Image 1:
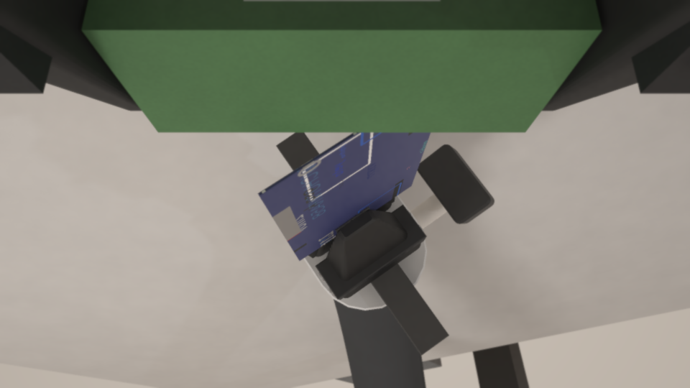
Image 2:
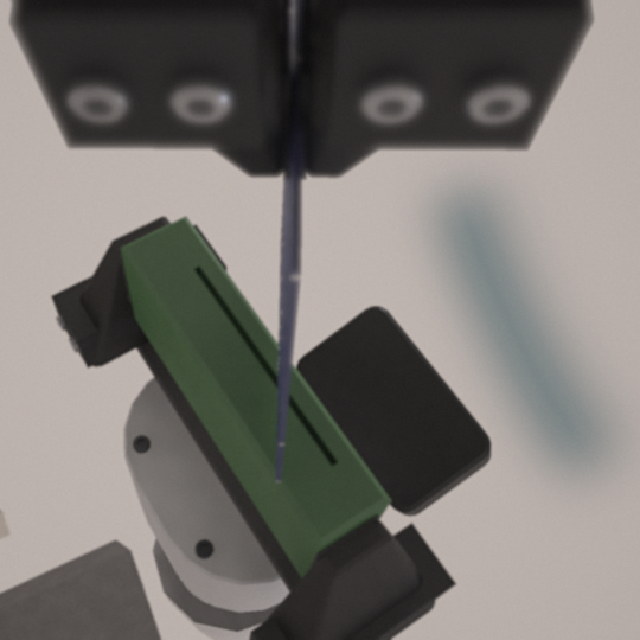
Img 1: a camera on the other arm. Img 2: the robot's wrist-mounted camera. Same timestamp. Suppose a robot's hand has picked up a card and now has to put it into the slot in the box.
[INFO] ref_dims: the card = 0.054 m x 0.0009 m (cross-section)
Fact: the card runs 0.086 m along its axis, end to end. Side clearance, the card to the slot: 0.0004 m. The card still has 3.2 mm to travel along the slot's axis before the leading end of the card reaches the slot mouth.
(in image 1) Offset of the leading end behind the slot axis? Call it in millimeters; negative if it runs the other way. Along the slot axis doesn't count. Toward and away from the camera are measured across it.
-2.8

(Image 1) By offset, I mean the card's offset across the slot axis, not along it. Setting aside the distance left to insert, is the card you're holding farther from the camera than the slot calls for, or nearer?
Nearer

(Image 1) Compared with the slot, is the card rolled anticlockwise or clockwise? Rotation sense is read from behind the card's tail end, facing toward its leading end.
Clockwise

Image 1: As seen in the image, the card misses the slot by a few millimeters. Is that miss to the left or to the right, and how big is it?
To the right, 2.6 mm

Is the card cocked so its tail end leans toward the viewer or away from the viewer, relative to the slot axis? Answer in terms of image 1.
Away

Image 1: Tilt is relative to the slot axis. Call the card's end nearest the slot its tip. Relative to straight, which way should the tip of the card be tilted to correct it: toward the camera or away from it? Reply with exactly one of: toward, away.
away

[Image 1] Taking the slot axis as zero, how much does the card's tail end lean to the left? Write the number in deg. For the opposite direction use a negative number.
-1

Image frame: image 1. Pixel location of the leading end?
(358, 131)

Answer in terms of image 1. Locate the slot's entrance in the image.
(347, 113)

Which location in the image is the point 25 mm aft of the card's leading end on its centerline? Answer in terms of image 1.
(357, 168)

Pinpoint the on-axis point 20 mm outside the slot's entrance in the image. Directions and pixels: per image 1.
(346, 151)

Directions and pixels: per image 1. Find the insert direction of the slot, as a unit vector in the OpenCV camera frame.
[0.00, -0.35, -0.94]

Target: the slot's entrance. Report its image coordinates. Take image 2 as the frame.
(261, 359)

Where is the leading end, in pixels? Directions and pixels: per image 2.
(280, 355)

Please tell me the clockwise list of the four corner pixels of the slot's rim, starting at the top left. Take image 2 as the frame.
(195, 271), (201, 268), (336, 459), (329, 463)

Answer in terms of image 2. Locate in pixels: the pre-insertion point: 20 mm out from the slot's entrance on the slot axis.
(265, 315)

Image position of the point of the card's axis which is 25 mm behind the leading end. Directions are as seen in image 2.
(283, 302)

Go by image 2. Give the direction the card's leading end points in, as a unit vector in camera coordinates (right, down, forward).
[0.00, 0.43, 0.90]

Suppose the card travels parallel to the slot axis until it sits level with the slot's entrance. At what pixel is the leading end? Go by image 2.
(279, 362)

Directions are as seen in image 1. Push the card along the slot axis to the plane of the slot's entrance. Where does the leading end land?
(358, 124)

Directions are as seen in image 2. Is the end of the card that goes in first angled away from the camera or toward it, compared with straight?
away

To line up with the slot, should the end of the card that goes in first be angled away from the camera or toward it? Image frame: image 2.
toward
